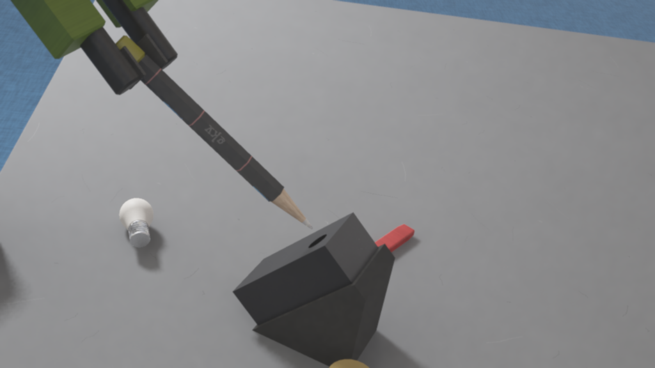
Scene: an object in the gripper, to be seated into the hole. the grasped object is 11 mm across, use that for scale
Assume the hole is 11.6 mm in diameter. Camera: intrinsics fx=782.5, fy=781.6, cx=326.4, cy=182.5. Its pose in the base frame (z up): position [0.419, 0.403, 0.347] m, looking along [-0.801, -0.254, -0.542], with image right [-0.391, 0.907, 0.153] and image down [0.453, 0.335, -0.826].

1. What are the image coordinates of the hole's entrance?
(317, 241)
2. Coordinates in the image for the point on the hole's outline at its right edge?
(326, 234)
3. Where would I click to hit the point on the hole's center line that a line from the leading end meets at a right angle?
(310, 231)
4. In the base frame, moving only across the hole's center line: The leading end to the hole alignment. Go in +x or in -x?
+x
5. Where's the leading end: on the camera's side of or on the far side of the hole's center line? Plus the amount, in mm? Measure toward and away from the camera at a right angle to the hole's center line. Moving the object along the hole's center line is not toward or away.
Hard to tell from this view: probably between 6 mm to the camera's side and 6 mm to the far side. A closer look or another angle would help.
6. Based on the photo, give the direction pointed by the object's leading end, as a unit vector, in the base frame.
[-0.20, 0.77, -0.61]
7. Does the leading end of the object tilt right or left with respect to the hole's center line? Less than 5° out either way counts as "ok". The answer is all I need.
right
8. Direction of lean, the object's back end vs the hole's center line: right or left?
left
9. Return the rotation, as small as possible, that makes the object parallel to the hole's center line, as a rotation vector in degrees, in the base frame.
[-2, -8, -10]
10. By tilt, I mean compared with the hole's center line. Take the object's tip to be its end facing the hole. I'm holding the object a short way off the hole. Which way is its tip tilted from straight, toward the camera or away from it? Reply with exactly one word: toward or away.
away
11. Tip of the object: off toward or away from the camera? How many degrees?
Away, 9°
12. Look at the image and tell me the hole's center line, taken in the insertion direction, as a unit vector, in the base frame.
[0.03, 0.76, -0.65]
